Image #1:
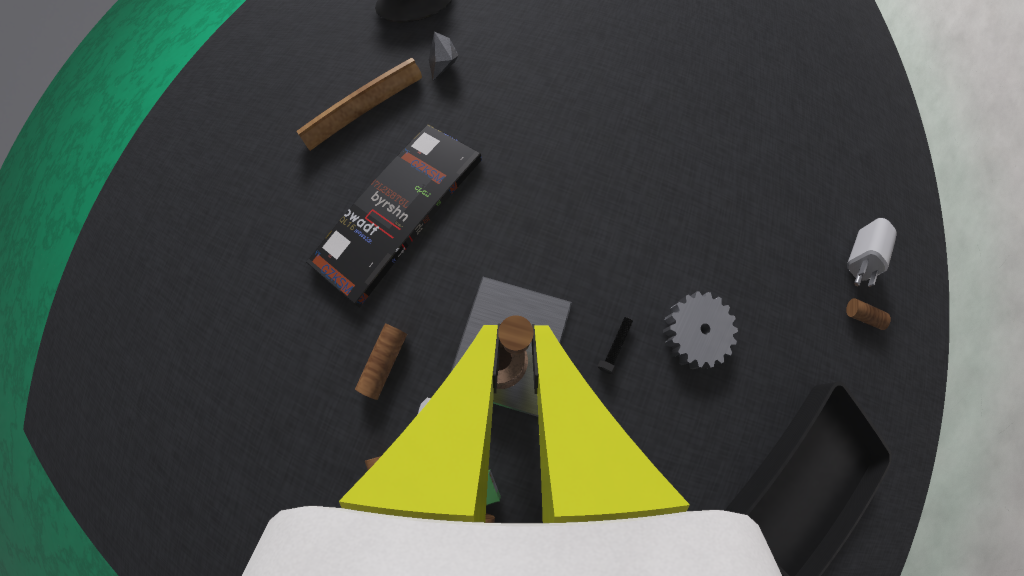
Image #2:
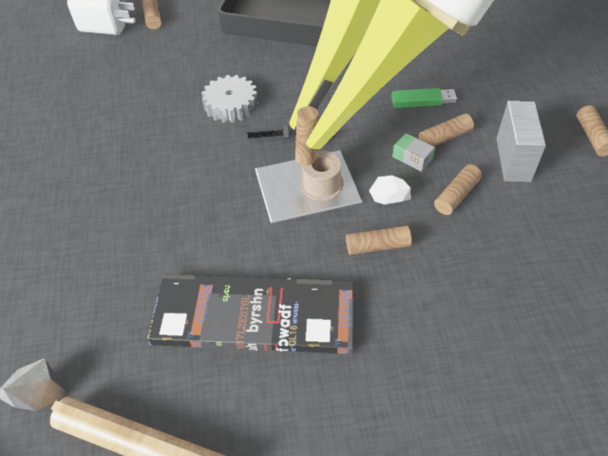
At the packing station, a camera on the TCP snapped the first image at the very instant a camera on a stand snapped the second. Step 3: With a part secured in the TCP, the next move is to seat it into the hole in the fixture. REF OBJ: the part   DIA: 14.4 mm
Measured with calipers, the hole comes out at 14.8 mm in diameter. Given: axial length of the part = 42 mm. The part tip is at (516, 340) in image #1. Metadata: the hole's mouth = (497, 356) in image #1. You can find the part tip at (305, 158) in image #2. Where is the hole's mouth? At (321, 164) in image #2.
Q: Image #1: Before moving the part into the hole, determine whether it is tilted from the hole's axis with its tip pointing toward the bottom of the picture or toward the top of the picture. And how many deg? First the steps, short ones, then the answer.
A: Tip at (516, 340)
30 mm back along its center line: (515, 335)
If it were straight, that would be at (516, 330)
The difference has a component of 5.3 px toward the bottom of the picture
At about 2.24 px/mm, that's 5.3 / 2.24 = 2.4 mm
Its top leans asin(2.4 / 30) = 5° that way, so its tip points toward the top of the picture
Answer: Up, 5°

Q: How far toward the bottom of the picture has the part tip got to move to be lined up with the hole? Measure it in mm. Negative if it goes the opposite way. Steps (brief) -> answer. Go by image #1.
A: Tip at (516, 340), hole at (497, 356)
Gap along the axis ≈ 2.3 mm
Pushed straight in, it lands at (516, 341)
Its miss has a component of 15.4 px toward the top of the picture
Scale that way ≈ 1.92 px/mm
Offset = 15.4 / 1.92 = 8.0 mm
Answer: +8.0
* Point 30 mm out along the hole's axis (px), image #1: (494, 348)
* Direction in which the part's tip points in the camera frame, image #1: [0.01, 0.20, 0.98]
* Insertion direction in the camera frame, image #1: [0.01, 0.28, 0.96]
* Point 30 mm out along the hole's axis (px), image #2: (321, 134)
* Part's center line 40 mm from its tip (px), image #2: (307, 115)
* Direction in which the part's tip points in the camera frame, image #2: [-0.04, 0.64, 0.77]
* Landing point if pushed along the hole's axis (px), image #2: (305, 160)

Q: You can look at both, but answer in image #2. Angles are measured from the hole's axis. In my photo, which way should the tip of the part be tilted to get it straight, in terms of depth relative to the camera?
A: Away from the camera
